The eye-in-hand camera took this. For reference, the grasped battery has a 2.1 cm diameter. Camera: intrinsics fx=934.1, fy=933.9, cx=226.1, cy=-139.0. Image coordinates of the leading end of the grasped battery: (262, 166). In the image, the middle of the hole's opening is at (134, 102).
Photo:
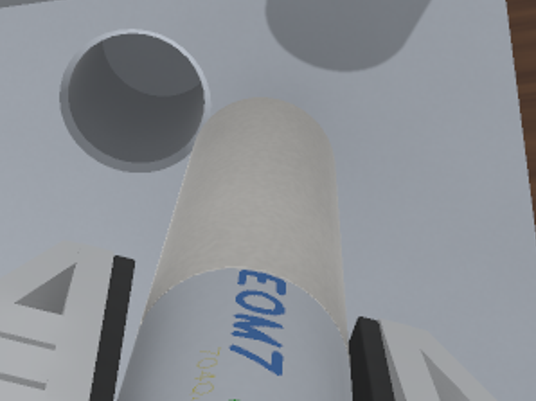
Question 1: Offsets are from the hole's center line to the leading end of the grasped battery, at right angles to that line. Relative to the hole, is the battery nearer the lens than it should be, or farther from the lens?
Farther

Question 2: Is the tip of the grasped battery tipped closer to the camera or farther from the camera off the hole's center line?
Farther

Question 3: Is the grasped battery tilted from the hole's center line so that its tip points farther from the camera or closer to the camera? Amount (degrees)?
4.5 deg farther

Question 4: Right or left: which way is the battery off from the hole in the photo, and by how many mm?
Right, 20.9 mm

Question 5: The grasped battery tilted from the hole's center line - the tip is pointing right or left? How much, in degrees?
1.1 deg right

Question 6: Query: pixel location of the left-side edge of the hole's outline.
(67, 84)

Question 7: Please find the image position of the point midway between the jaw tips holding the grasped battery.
(233, 328)

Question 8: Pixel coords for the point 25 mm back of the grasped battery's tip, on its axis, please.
(253, 254)

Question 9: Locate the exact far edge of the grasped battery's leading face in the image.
(245, 232)

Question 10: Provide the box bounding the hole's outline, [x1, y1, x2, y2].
[66, 36, 203, 166]

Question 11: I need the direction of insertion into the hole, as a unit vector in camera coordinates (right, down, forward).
[0.08, -0.18, 0.98]

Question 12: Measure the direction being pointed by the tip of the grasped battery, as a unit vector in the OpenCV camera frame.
[0.08, -0.10, 0.99]

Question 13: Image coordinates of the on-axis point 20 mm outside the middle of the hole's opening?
(107, 166)

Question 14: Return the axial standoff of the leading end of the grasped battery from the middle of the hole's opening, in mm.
8.0

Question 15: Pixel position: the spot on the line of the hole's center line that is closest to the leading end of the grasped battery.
(124, 125)

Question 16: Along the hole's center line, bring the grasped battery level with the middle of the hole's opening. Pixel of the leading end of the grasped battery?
(265, 140)

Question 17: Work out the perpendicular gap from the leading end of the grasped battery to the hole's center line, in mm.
20.9
